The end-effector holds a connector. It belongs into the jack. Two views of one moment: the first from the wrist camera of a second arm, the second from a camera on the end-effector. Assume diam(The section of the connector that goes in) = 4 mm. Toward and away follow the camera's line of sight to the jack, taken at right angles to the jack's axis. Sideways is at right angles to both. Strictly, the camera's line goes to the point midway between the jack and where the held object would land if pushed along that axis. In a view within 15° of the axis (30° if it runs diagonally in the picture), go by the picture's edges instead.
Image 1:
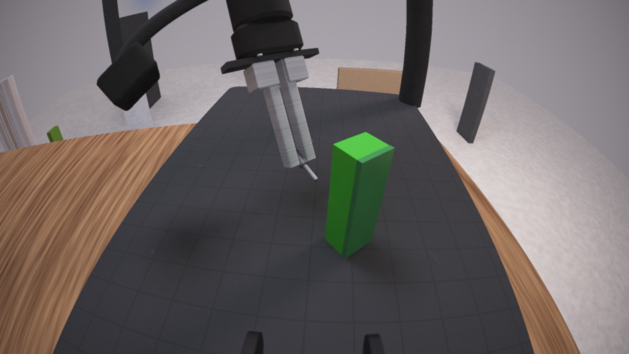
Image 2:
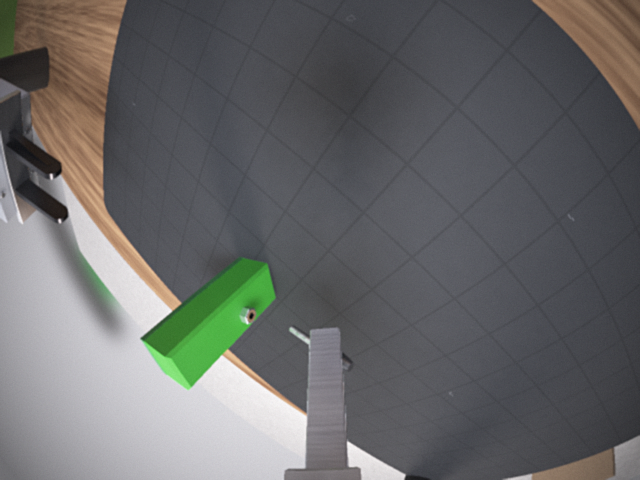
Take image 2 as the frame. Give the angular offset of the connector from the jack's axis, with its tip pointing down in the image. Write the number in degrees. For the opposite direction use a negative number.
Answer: -14
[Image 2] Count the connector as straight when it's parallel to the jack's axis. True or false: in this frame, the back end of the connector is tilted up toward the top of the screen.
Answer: False
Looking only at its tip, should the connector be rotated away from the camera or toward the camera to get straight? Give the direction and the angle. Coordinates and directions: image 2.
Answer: Toward the camera, 11°
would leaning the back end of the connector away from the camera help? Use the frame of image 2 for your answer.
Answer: yes
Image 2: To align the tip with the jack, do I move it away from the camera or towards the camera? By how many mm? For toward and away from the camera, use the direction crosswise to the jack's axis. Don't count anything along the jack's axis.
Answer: Towards, 1 mm
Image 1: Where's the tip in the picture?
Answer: [316, 180]
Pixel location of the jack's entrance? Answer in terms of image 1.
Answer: [338, 197]
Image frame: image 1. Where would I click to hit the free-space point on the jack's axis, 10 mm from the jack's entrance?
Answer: [330, 190]
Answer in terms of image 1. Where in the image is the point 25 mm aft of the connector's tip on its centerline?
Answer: [300, 159]
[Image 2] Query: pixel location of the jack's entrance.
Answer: [251, 316]
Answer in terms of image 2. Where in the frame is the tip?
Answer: [291, 327]
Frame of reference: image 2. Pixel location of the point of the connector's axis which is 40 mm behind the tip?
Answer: [347, 365]
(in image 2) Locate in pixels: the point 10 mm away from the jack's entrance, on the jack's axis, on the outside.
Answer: [264, 320]
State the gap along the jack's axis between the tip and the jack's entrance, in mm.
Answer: 28 mm
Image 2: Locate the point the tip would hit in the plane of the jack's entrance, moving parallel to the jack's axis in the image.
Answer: [252, 314]
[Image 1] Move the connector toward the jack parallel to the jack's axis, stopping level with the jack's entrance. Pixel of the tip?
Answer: [338, 198]
